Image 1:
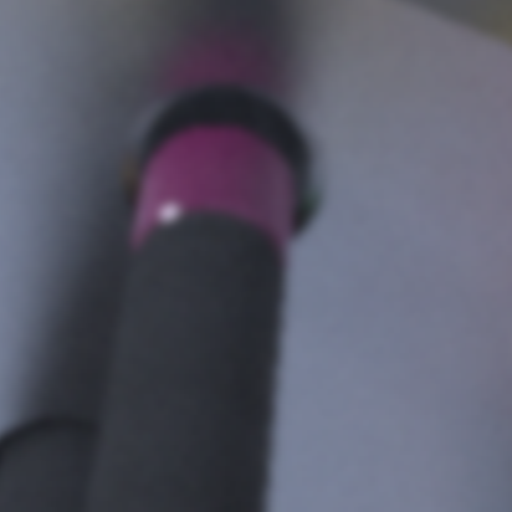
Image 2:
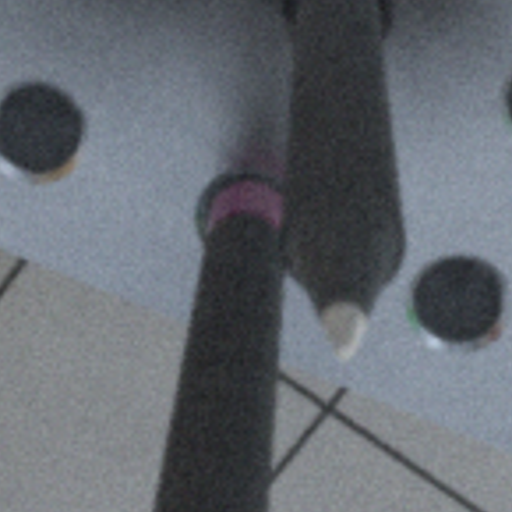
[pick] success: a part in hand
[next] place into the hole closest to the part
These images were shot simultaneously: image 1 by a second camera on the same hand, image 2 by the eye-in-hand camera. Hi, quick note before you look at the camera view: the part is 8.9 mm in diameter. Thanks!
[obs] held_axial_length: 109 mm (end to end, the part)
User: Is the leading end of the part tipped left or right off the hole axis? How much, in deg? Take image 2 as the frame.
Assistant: 0.0°

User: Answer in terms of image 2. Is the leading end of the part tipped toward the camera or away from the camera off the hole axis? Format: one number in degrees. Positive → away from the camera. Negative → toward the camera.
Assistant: -0.6

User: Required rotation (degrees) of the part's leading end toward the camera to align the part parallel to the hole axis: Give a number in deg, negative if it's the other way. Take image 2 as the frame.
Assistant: -0.6
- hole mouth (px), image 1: [223, 173]
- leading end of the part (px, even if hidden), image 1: [219, 185]
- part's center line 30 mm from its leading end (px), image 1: [183, 466]
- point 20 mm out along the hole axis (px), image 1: [201, 352]
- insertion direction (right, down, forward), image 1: [0.08, -0.52, 0.85]
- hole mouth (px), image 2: [248, 218]
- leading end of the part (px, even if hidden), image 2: [250, 216]
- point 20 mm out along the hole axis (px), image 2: [238, 288]
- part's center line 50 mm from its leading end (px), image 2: [221, 432]
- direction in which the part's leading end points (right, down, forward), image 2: [0.05, -0.26, 0.97]
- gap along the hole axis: 0.5 mm
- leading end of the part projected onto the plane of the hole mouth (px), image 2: [250, 214]
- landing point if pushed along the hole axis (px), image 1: [220, 181]
